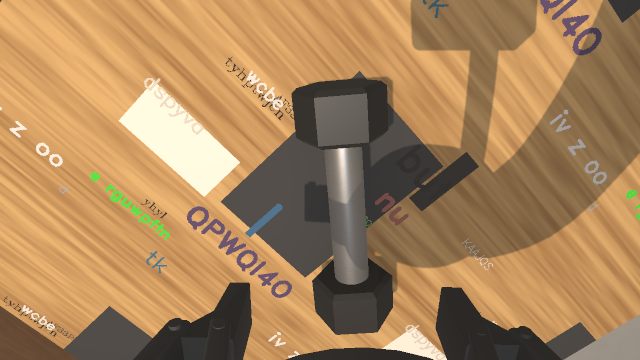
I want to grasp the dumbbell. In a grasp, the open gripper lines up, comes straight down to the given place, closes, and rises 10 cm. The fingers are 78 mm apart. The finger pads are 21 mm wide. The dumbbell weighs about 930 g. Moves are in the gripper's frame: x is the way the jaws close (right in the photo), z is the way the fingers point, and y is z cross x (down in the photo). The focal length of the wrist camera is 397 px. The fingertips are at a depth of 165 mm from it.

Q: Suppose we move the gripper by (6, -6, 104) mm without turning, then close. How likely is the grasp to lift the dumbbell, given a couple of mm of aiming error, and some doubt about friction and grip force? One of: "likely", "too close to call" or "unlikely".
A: too close to call

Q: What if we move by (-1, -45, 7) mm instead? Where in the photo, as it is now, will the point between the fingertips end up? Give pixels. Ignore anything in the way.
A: (345, 200)

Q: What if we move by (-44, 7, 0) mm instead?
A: (239, 318)

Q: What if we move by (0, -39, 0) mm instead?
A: (348, 221)

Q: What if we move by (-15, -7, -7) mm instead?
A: (307, 302)

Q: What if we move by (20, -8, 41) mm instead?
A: (381, 241)

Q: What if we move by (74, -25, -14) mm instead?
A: (555, 279)

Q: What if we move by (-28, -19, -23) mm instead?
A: (267, 303)
